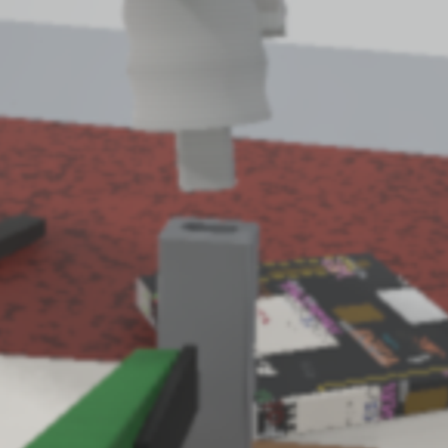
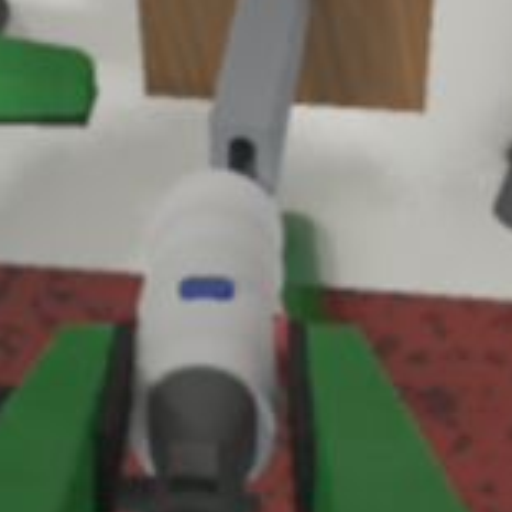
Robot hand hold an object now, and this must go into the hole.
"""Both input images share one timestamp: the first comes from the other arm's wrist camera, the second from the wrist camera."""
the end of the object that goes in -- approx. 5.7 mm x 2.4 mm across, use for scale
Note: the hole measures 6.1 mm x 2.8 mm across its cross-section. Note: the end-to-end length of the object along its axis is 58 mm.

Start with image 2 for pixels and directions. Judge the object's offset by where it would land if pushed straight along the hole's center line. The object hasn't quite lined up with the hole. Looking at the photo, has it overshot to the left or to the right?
It has overshot to the left.
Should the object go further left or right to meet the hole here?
right
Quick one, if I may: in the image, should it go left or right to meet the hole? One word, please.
right
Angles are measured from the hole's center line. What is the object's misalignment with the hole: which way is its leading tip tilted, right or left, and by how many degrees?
Left, 5 degrees
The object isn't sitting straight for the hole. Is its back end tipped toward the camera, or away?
Toward
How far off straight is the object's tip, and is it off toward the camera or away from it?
8°, away from the camera
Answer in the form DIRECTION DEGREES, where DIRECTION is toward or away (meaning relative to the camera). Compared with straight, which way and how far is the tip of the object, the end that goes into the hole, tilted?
away 8
